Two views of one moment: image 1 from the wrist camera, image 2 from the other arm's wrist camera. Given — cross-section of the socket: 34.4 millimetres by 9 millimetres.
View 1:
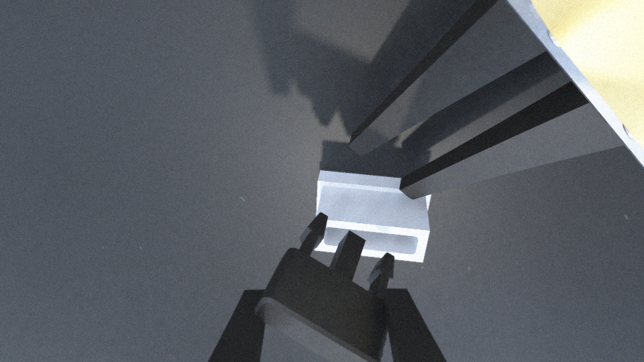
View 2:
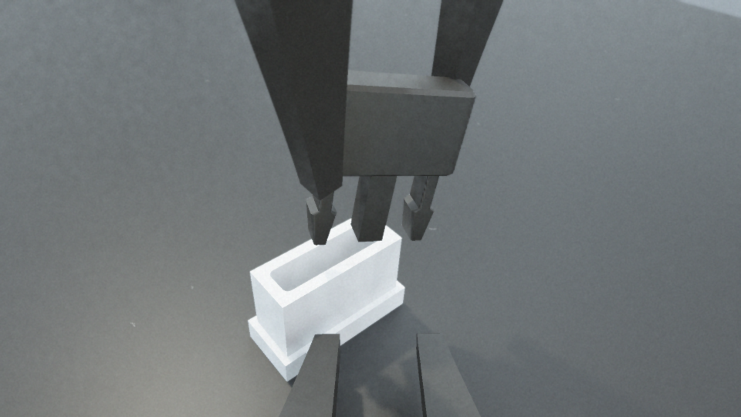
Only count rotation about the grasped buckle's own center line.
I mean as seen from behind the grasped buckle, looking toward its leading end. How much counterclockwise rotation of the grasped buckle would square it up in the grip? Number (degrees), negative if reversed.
27

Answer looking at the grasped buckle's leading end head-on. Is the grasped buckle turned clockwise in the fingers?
No
